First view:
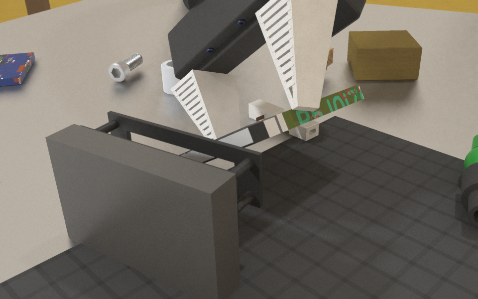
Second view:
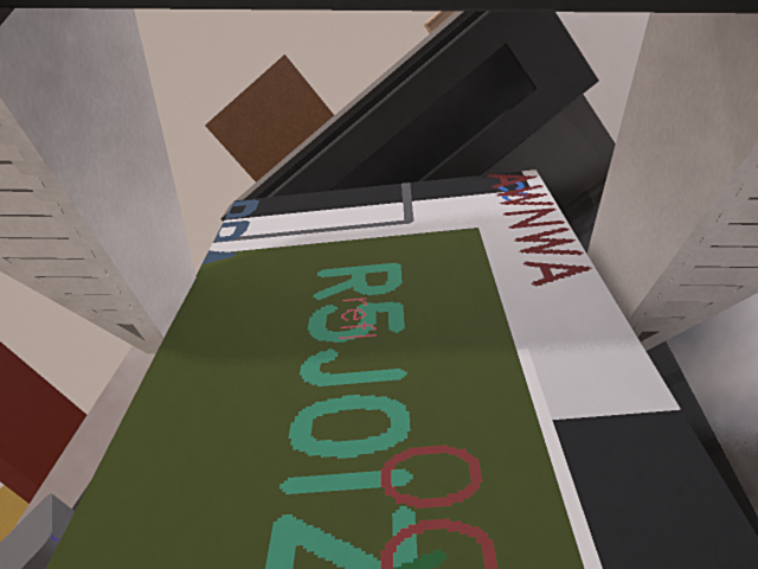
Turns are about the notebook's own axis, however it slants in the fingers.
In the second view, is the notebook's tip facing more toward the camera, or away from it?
away

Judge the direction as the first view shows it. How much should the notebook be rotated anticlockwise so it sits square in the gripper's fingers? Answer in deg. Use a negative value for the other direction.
7

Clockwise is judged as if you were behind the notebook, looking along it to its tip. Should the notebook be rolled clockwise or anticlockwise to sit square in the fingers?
clockwise
